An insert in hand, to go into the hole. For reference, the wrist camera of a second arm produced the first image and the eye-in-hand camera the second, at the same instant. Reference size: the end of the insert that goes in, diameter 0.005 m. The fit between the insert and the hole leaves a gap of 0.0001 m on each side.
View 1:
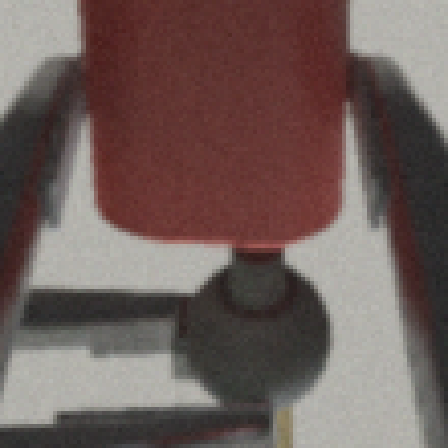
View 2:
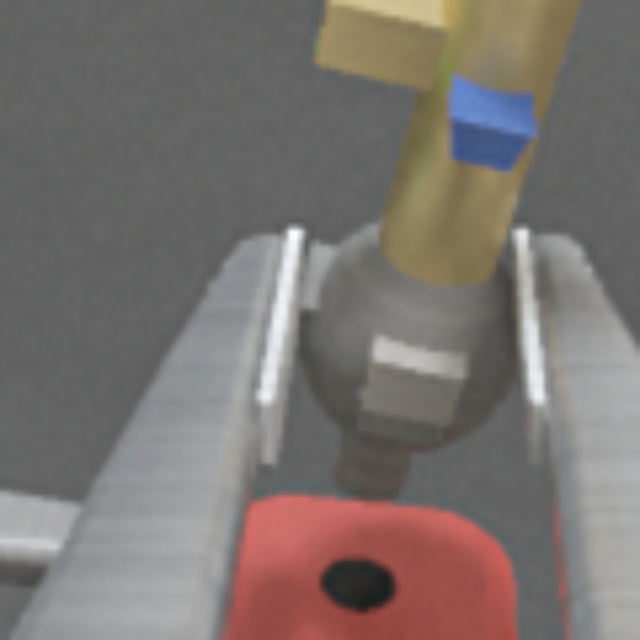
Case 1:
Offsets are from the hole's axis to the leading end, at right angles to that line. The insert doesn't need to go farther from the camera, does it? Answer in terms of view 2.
No, it doesn't.

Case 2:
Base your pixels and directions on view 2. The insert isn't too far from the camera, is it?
Yes, it is.

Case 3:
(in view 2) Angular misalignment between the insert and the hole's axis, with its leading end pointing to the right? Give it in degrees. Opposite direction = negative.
-6.8

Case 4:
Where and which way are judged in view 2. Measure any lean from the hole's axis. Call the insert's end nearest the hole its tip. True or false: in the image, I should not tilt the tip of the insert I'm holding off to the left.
True
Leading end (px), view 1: x=258, y=245
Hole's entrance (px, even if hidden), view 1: x=224, y=183
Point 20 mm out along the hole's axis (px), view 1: x=228, y=352
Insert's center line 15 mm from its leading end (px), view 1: x=257, y=353
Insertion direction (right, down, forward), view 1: [-0.01, -0.87, -0.49]
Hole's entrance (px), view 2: x=358, y=583
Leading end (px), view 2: x=368, y=479
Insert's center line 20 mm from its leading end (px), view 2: x=440, y=236
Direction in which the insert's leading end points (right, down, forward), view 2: [-0.24, 0.83, 0.51]
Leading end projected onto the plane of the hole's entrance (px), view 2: x=357, y=553
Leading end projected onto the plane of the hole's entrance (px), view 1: x=257, y=186
